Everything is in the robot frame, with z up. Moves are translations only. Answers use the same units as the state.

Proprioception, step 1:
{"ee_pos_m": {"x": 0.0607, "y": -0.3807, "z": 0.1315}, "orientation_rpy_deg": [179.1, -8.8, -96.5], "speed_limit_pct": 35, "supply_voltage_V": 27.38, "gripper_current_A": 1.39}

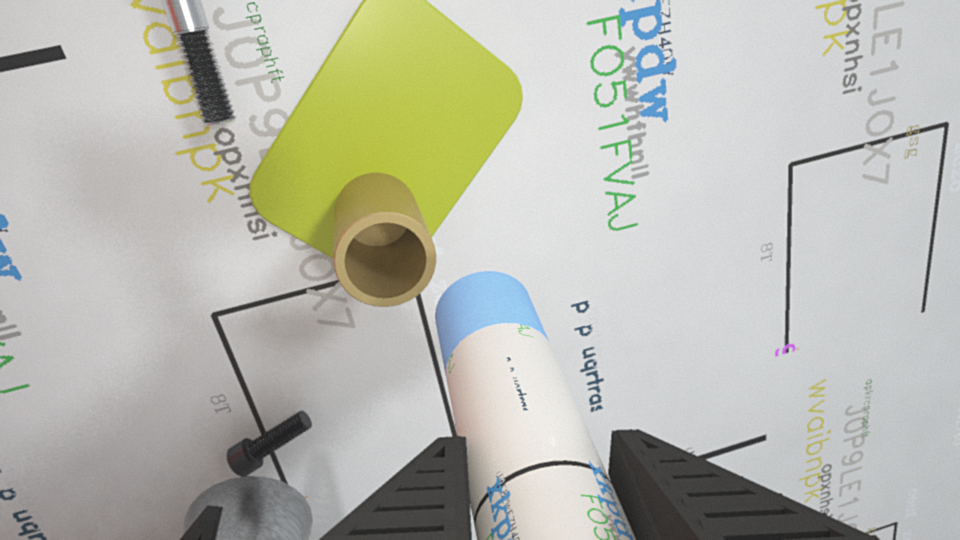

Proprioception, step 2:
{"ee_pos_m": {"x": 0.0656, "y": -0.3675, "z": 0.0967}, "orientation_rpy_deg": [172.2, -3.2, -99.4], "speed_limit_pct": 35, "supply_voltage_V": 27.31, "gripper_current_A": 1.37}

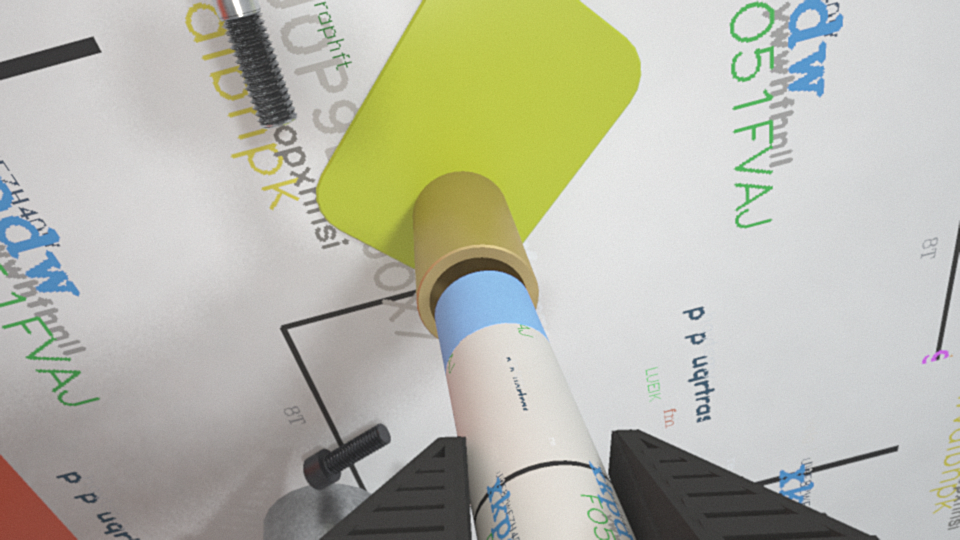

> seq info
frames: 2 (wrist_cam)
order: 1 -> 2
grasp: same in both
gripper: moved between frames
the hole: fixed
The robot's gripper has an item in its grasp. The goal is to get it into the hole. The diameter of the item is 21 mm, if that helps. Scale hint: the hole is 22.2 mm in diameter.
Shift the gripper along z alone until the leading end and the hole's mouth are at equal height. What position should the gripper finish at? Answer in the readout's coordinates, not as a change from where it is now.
{"x": 0.0656, "y": -0.3675, "z": 0.0901}
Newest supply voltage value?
27.31 V
